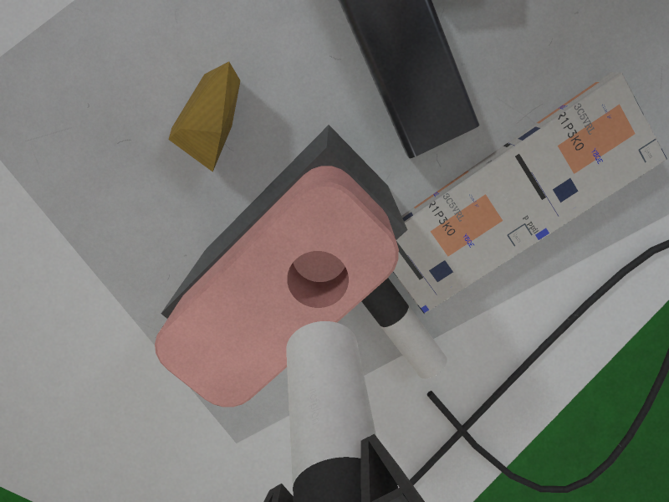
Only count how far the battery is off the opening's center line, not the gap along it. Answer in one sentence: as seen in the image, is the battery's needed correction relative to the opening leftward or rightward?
Its needed correction is leftward.
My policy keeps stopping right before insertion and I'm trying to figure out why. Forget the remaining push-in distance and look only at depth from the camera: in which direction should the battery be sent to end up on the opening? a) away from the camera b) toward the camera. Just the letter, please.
b
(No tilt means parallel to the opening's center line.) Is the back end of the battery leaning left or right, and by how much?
Right, 7°
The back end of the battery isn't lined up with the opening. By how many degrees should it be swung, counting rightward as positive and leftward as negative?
-7°
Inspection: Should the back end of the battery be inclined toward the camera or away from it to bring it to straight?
The back end should be inclined 14° toward the camera.
